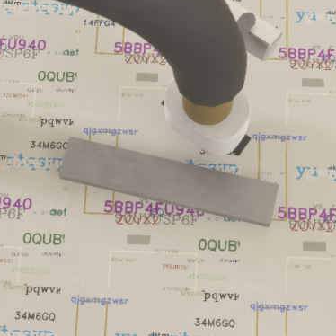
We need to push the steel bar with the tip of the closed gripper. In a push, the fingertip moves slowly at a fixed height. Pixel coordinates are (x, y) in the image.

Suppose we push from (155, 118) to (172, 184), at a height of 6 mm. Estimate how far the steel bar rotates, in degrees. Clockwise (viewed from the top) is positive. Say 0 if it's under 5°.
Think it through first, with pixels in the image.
In the image, it goes mostly down.
The center of mass is at (168, 181).
The push's line passes through the center of mass.
Pushing down, through the center of mass, slides it with almost no turn.
Answer: 0
